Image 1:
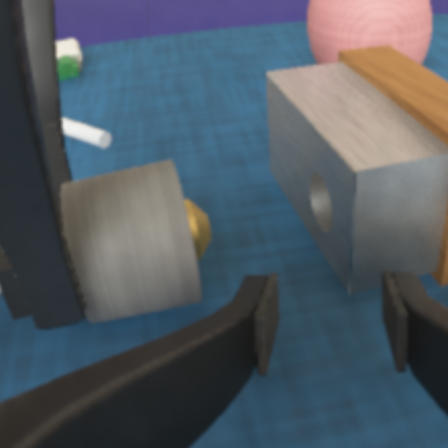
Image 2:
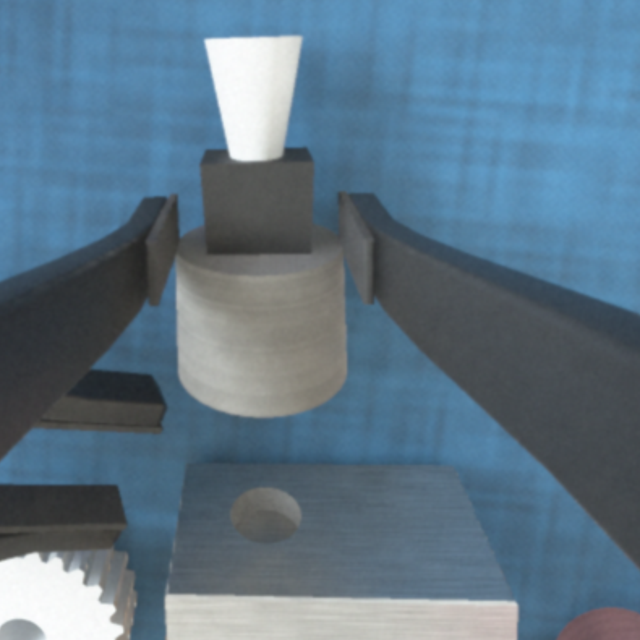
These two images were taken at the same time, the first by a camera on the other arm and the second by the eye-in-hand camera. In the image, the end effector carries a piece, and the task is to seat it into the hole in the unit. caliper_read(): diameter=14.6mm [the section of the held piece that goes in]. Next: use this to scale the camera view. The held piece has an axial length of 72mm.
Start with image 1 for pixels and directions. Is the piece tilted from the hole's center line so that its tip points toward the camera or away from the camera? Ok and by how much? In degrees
0°
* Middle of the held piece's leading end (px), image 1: (208, 226)
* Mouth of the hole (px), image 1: (320, 202)
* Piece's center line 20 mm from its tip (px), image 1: (125, 243)
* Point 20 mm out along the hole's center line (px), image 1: (242, 218)
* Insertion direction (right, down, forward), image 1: [0.94, -0.19, 0.27]
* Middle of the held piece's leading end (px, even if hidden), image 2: (262, 389)
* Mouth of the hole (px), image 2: (265, 513)
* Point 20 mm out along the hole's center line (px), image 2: (263, 427)
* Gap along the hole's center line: 28.5 mm
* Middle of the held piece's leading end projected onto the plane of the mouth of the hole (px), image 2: (265, 513)
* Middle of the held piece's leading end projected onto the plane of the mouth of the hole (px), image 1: (320, 202)
